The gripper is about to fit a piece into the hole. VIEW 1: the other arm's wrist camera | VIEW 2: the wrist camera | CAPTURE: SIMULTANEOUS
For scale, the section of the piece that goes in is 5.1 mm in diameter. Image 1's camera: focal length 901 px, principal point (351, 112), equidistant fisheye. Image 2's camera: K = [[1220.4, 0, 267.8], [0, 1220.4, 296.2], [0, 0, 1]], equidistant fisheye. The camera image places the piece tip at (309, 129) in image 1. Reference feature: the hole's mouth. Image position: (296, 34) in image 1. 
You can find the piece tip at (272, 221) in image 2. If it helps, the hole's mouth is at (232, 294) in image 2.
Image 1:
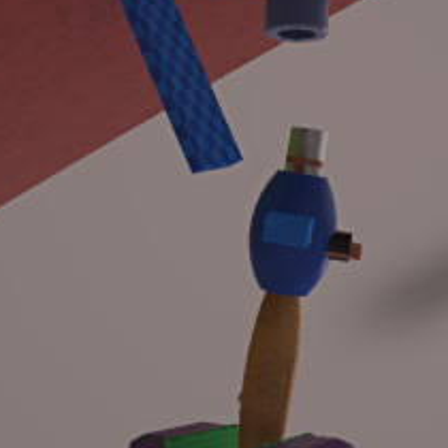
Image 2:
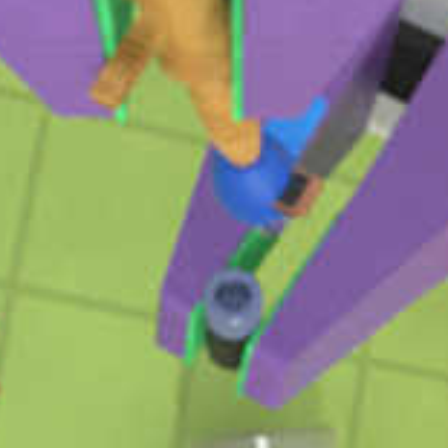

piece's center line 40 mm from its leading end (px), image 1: (264, 410)
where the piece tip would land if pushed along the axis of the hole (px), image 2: (269, 263)
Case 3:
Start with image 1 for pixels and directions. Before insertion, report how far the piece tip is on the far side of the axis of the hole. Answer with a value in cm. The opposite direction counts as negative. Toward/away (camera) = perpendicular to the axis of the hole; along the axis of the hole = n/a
-0.77
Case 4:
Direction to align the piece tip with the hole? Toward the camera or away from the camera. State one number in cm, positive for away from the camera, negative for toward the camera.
0.77
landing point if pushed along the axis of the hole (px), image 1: (310, 20)
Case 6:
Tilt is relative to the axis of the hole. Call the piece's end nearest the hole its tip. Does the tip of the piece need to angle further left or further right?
Further left
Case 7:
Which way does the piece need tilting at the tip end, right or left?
Left
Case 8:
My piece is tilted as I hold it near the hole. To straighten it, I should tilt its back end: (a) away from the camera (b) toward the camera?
b
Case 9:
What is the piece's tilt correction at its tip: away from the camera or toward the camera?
The tip needs 7° away from the camera.
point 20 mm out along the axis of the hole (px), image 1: (295, 168)
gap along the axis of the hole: 1.56 cm
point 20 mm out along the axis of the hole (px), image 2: (232, 241)
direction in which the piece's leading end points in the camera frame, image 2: [0.17, 0.36, 0.92]
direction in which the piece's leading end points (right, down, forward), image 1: [0.16, -0.98, 0.07]
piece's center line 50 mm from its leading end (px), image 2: (197, 38)
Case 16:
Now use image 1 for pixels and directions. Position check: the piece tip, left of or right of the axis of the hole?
right
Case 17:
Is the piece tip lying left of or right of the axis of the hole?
right
